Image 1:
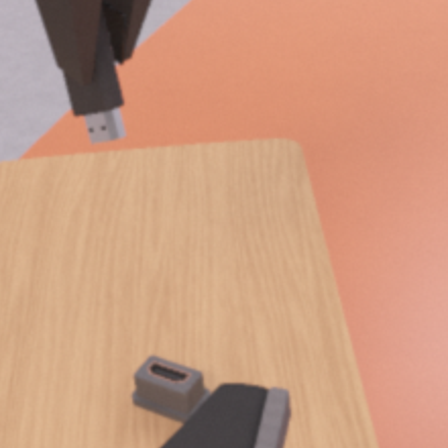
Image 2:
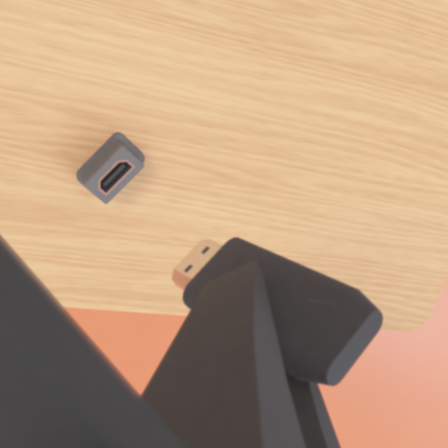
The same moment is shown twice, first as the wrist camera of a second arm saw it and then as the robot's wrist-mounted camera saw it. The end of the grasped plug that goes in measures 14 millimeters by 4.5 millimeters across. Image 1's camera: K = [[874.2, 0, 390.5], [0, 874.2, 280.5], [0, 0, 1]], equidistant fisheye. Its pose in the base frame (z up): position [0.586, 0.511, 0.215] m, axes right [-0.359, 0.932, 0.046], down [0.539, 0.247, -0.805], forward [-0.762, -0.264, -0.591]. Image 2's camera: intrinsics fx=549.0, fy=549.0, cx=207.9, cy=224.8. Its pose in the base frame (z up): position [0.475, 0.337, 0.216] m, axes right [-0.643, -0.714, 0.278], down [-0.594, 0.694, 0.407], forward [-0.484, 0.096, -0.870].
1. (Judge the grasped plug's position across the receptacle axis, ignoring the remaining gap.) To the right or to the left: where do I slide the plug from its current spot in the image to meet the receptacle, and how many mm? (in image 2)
To the left, 10.2 mm
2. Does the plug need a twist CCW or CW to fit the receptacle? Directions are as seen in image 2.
It needs an 11° twist CCW.
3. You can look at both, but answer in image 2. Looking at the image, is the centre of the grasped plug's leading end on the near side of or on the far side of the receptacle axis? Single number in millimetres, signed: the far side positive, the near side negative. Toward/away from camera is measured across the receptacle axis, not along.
-4.3
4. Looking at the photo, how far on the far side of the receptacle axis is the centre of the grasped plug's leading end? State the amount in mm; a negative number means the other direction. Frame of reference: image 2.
-4.3
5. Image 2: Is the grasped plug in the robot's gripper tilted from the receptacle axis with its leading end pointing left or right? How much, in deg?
22° left
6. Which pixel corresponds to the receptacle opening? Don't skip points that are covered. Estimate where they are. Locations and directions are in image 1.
[167, 373]
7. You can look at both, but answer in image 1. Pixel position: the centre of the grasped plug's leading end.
[106, 141]
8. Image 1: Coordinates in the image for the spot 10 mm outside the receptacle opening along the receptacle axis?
[164, 351]
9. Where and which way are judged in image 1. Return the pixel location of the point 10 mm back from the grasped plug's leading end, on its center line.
[98, 108]
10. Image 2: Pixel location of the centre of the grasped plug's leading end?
[190, 259]
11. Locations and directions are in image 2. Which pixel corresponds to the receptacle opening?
[114, 175]
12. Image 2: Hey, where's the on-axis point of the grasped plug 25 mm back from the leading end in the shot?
[259, 296]
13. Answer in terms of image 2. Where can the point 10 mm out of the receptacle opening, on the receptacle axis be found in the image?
[117, 184]
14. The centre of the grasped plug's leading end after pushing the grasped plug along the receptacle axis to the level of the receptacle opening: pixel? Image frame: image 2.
[134, 155]
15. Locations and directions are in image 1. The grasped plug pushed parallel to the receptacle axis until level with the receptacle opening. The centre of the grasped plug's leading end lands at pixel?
[141, 364]
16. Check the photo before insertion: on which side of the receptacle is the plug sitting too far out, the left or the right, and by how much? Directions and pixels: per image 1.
The left, 8.7 mm
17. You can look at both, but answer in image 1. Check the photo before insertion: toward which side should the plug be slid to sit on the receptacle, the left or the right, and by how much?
The right, 8.7 mm
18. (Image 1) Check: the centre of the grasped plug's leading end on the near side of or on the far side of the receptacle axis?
Far side
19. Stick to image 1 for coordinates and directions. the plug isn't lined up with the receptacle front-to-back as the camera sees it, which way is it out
back, away from the camera
